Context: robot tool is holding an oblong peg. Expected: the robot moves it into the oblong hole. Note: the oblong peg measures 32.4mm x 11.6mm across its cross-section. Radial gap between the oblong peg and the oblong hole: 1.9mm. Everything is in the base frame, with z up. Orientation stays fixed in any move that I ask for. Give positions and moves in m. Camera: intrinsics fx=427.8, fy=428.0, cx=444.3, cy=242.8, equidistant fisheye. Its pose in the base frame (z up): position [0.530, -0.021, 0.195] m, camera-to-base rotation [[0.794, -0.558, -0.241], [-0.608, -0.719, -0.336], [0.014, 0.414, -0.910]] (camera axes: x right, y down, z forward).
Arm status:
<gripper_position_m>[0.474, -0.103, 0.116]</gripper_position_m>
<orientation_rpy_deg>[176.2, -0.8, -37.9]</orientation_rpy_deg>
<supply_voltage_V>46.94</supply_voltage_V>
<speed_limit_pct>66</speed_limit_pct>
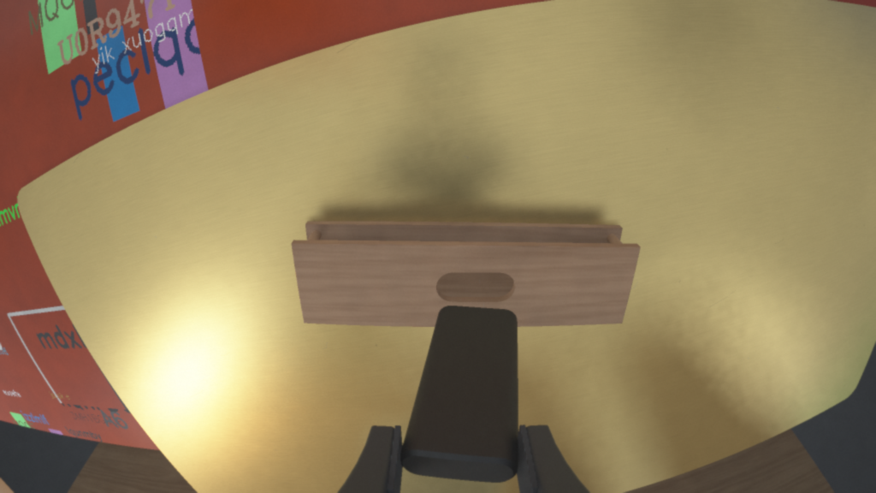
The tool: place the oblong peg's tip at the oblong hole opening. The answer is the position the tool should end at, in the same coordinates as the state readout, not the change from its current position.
[0.475, -0.103, 0.093]

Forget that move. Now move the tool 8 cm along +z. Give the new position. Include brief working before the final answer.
Now at [0.474, -0.103, 0.116]
Move by [0.000, 0.000, 0.080]
x: 0.474 + 0.000 = 0.474
y: -0.103 + 0.000 = -0.103
z: 0.116 + 0.080 = 0.196
=> [0.474, -0.103, 0.196]

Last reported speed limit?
66%
